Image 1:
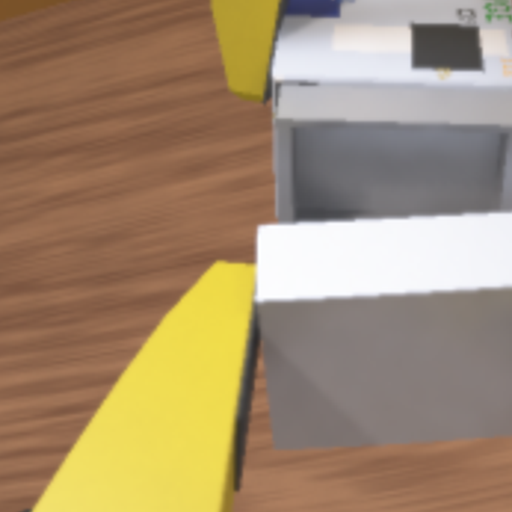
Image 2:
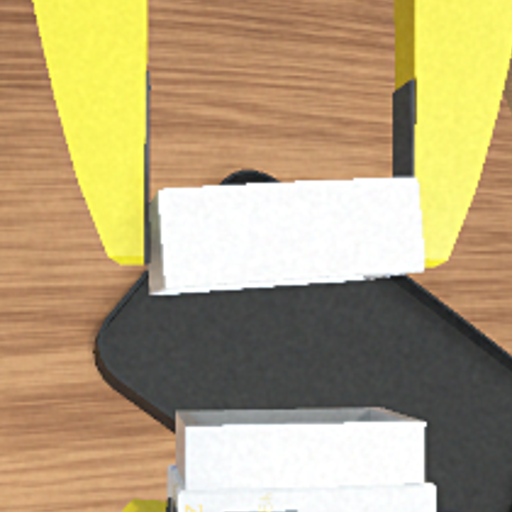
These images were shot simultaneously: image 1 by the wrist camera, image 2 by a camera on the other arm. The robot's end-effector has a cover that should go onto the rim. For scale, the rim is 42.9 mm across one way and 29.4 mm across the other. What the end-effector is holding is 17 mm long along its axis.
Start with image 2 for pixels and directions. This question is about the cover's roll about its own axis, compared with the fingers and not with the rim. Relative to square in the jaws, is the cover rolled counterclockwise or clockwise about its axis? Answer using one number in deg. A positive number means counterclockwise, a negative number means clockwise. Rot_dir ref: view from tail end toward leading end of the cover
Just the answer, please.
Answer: 5
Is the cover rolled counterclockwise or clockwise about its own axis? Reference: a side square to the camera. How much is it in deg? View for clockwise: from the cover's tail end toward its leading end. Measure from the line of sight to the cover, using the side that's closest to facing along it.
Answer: counterclockwise, 13°
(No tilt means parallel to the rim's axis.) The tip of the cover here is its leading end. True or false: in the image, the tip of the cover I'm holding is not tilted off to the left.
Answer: True
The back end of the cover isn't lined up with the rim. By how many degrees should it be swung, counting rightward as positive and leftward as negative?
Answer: +4°
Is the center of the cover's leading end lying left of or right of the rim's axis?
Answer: left
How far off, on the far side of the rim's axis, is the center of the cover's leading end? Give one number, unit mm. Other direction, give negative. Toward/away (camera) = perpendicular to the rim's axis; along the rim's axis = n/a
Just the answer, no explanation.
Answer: 2.1
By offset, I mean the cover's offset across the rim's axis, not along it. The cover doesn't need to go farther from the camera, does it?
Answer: No, it doesn't.
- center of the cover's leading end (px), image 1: (410, 296)
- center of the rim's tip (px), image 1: (397, 190)
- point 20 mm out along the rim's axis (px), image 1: (397, 263)
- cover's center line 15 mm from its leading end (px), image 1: (418, 362)
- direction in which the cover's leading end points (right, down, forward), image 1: [-0.05, -0.56, 0.83]
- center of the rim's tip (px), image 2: (292, 416)
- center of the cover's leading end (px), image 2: (279, 283)
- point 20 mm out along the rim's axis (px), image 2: (292, 310)
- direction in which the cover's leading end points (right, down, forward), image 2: [0.08, 0.99, 0.08]
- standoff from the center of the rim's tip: 25.3 mm
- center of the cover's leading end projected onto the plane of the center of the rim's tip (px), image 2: (279, 415)
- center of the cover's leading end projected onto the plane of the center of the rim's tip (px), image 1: (408, 202)
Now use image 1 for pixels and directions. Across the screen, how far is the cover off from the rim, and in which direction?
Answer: 2.0 mm to the right
